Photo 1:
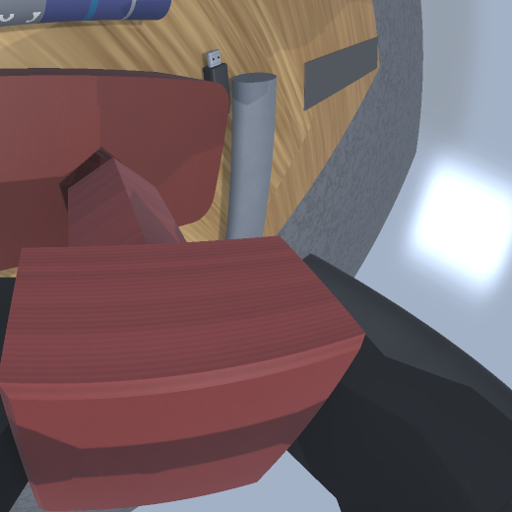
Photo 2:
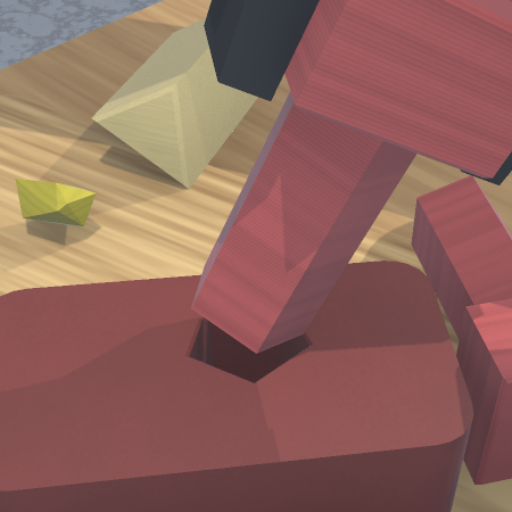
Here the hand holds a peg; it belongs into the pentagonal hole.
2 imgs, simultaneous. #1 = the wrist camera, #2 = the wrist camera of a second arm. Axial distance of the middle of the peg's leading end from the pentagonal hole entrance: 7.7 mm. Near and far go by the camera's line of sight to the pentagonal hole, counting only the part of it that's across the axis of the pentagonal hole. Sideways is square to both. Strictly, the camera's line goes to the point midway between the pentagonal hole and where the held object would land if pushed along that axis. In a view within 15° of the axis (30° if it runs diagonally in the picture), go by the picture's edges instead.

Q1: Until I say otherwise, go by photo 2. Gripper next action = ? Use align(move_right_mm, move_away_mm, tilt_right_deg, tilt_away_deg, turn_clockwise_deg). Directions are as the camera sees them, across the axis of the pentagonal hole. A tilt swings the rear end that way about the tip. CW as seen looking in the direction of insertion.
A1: align(0.0, 0.0, -26, -2, 3)
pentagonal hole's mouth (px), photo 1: [98, 191]
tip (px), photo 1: [111, 201]
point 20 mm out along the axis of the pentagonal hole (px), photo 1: [137, 218]
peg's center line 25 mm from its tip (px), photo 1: [124, 248]
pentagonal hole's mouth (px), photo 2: [247, 335]
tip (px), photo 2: [246, 307]
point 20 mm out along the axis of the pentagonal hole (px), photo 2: [242, 260]
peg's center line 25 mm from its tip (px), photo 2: [299, 211]
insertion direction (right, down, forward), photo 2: [-0.04, 0.63, 0.78]
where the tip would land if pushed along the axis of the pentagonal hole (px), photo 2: [248, 335]
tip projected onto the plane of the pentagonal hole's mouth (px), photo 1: [97, 191]
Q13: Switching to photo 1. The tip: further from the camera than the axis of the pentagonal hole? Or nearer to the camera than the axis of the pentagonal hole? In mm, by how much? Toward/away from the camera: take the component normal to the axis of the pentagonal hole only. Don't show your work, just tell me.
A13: 0.0 mm
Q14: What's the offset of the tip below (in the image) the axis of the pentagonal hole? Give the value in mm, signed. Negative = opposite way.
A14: 0.0
